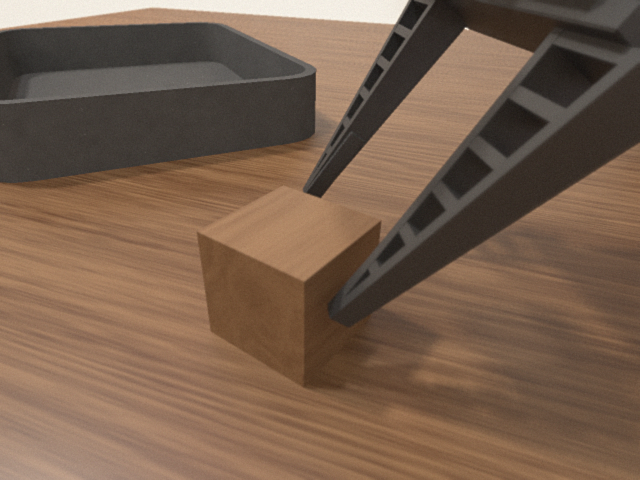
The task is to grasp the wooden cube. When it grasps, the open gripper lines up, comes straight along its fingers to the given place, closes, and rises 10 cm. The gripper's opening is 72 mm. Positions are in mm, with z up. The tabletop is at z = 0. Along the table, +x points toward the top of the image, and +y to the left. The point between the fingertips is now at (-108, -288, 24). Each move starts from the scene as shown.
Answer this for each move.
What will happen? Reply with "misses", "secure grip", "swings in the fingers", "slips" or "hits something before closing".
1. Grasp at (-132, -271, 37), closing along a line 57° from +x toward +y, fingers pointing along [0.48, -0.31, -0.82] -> secure grip
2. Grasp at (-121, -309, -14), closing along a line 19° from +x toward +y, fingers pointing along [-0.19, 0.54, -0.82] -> hits something before closing
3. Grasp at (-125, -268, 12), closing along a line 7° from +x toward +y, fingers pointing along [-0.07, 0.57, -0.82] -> secure grip
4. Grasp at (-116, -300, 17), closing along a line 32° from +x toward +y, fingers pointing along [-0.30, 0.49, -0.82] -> slips
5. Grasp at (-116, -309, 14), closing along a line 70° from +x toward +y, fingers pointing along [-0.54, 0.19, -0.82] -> hits something before closing
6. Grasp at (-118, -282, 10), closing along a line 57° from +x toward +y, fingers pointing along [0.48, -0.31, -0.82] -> secure grip
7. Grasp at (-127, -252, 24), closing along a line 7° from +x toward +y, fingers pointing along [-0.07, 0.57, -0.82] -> slips
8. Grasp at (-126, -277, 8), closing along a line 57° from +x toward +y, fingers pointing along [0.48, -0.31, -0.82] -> secure grip
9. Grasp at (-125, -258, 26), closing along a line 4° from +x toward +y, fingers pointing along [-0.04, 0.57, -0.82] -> slips
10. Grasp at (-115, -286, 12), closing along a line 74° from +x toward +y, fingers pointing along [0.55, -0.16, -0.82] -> secure grip
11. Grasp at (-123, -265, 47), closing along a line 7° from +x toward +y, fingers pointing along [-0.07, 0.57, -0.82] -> misses
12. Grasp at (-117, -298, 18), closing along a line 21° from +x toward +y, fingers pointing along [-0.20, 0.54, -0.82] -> slips
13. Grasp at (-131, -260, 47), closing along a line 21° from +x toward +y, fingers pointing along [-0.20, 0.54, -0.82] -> misses
